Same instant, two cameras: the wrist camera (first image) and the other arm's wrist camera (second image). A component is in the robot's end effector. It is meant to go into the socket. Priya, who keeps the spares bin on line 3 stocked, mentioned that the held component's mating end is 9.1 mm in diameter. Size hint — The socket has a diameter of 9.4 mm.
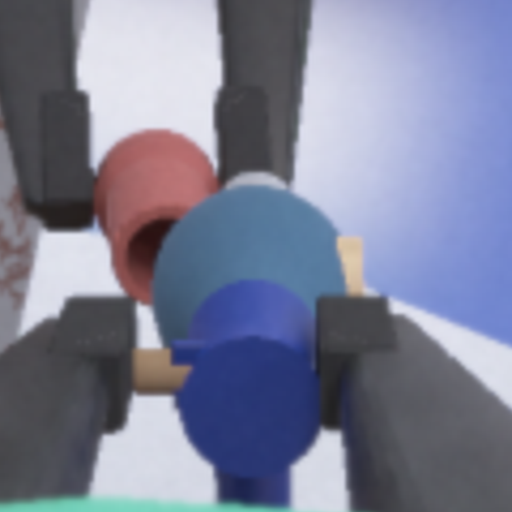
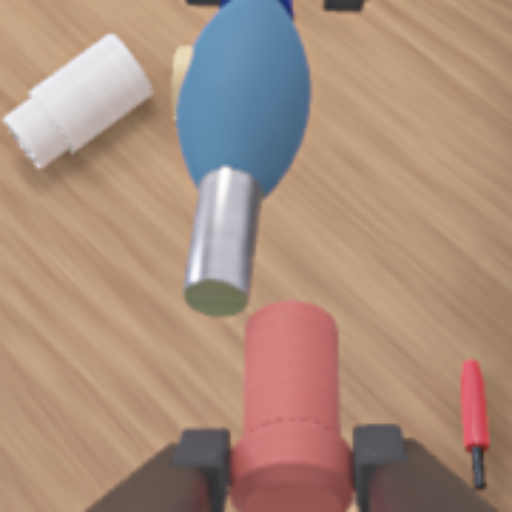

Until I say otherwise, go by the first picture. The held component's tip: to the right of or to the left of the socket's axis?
Right
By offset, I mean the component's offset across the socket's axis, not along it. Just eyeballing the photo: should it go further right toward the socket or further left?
It should go further left.
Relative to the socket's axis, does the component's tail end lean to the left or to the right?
Left
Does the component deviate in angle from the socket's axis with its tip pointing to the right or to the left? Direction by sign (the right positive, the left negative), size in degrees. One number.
4.4
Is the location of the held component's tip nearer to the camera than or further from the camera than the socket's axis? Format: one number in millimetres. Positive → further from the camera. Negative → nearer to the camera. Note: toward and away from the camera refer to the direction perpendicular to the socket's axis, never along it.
-3.1
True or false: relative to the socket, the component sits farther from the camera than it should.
False
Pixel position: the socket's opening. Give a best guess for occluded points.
[167, 257]
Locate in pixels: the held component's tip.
[256, 211]
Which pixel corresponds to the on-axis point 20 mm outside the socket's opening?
[177, 316]
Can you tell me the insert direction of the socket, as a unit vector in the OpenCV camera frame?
[-0.08, -0.28, 0.96]
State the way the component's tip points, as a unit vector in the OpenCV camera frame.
[0.02, -0.21, 0.98]
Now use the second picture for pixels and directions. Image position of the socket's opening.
[291, 329]
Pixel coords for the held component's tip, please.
[215, 298]
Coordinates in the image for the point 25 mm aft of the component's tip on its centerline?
[235, 159]
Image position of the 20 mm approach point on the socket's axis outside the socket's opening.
[290, 223]
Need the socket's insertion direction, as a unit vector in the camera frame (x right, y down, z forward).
[0.01, 0.80, -0.60]
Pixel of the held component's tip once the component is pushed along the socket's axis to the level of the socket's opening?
[215, 304]
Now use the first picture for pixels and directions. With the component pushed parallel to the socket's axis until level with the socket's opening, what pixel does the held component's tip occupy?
[255, 208]
